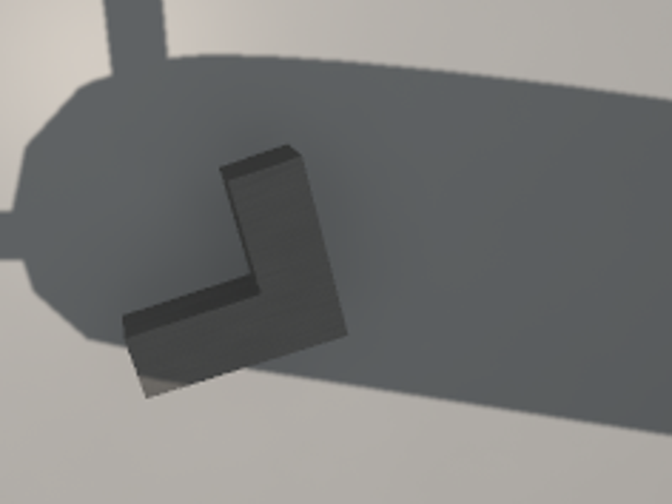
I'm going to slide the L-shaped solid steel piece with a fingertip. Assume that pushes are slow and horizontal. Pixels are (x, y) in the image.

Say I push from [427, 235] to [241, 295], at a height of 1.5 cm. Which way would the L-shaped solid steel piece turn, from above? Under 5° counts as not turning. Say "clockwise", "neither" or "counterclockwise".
neither
